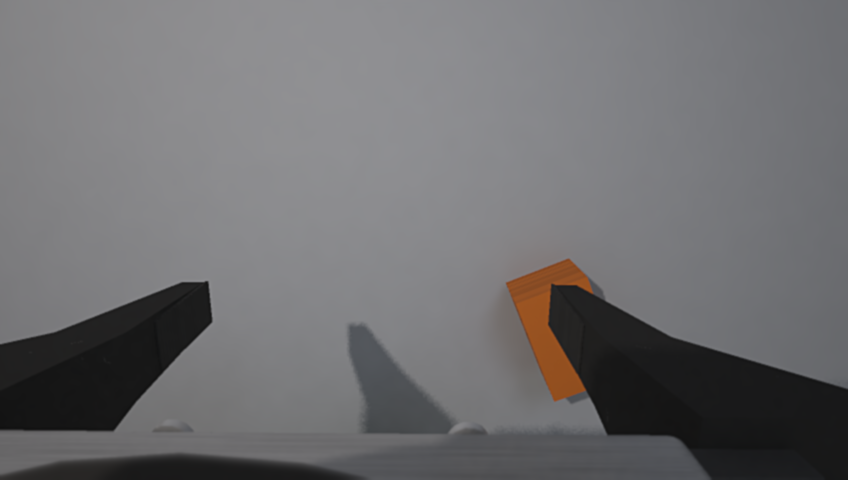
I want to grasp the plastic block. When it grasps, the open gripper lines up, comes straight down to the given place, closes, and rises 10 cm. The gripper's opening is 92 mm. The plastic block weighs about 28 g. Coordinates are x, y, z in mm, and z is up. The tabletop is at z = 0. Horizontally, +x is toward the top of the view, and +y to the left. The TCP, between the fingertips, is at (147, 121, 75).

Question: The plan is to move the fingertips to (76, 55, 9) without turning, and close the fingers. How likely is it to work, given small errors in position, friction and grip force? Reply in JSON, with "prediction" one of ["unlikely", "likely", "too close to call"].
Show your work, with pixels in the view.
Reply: Open fingertips: (442, 400) and (653, 402)
Their height above the table: 9 mm
Way in: clear.
Between the pads: nothing. They close 4 mm to the side of it.
Answer: {"prediction": "unlikely"}
